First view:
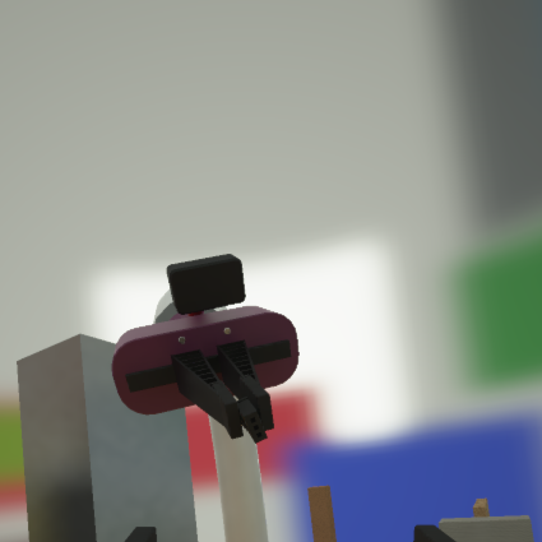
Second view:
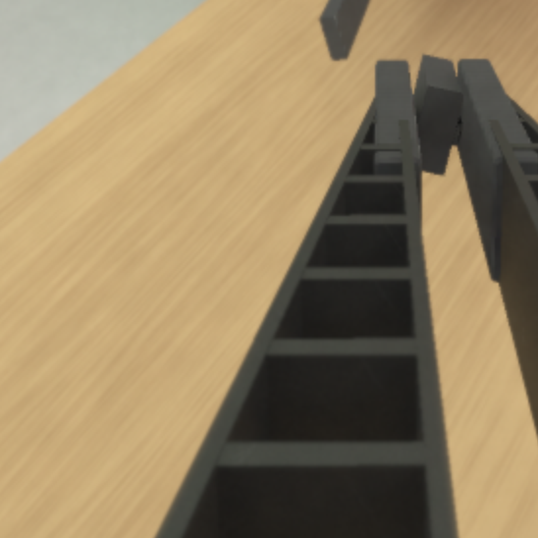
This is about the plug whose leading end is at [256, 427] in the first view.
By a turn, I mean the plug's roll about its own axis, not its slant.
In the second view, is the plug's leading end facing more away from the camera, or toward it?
Away
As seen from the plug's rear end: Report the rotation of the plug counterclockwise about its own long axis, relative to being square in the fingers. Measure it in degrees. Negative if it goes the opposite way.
-13
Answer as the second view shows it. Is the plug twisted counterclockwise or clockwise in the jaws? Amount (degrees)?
13° clockwise
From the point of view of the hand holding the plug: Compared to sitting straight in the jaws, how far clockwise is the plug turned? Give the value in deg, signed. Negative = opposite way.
13
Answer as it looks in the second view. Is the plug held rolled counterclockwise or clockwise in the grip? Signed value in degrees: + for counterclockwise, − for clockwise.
-13
